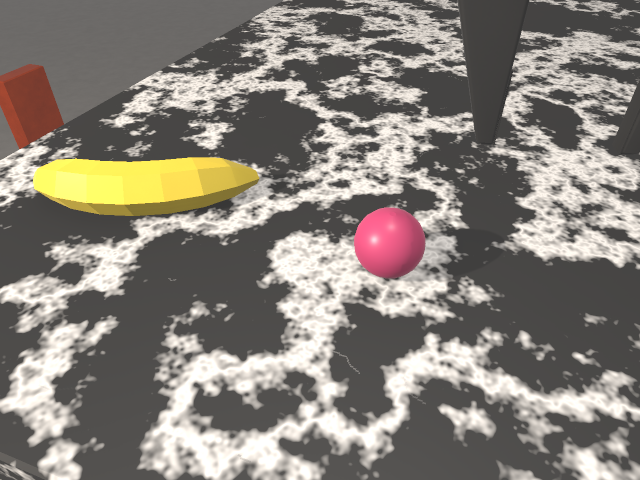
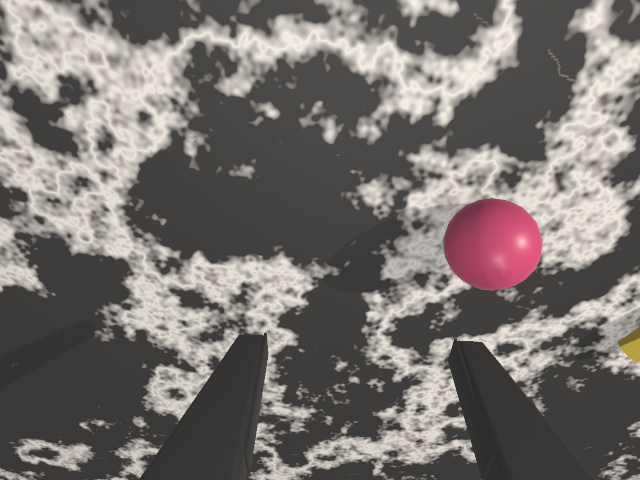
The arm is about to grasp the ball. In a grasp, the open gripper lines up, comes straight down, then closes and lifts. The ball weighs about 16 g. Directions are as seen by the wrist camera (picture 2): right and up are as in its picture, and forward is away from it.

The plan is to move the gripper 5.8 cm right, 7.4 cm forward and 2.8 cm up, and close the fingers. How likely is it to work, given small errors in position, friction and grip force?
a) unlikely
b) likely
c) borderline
b

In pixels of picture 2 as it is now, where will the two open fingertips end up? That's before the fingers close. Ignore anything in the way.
[424, 235] and [531, 238]

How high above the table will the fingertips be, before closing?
1.0 cm

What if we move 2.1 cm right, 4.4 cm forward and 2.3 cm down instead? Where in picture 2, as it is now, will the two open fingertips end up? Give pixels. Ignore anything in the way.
[342, 379] and [471, 383]

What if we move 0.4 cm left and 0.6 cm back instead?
[248, 350] and [442, 356]
